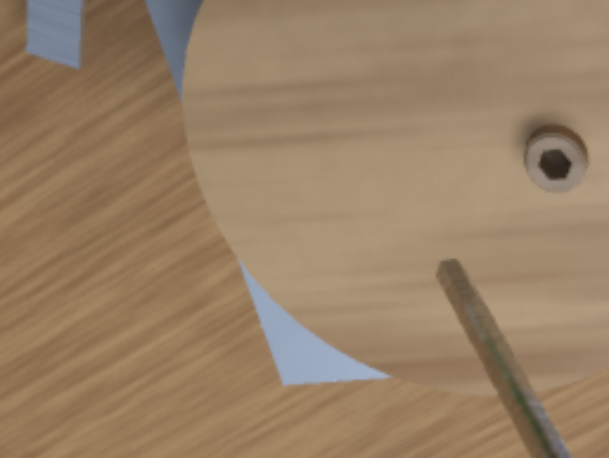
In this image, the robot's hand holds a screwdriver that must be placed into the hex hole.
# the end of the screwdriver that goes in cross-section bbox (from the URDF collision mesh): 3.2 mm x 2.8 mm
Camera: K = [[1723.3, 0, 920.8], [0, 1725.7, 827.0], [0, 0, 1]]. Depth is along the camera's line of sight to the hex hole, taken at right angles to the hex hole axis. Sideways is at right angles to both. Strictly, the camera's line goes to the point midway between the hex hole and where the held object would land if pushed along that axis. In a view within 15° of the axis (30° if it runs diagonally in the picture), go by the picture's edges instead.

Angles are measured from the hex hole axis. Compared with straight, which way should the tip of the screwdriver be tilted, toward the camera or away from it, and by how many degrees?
Toward the camera, 11°
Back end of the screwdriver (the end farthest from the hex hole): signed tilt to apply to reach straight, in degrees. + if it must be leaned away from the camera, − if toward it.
11°
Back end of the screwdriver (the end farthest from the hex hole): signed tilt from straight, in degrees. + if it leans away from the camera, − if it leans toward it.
-11°
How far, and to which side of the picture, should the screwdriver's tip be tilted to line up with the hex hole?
19° to the right
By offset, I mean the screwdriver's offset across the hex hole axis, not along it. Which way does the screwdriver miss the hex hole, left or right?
left
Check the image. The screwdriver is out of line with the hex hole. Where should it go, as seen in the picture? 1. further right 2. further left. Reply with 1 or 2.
1
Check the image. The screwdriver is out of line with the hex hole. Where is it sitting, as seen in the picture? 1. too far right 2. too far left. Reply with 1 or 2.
2
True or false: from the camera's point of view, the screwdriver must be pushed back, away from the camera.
False
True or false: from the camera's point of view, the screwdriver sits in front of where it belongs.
False
